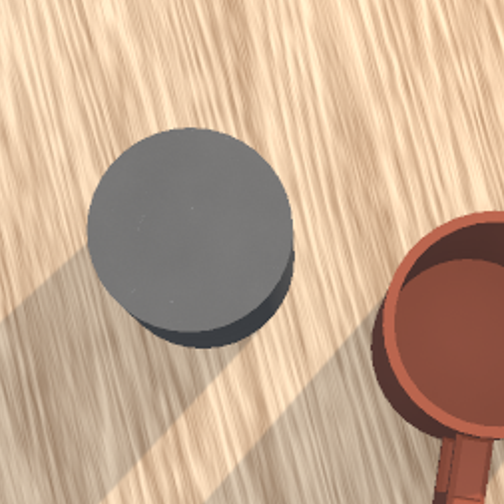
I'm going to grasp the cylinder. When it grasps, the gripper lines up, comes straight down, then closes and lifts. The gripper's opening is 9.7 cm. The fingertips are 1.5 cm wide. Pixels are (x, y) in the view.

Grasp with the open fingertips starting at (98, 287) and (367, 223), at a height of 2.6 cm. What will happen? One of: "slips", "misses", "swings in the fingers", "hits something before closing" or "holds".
holds
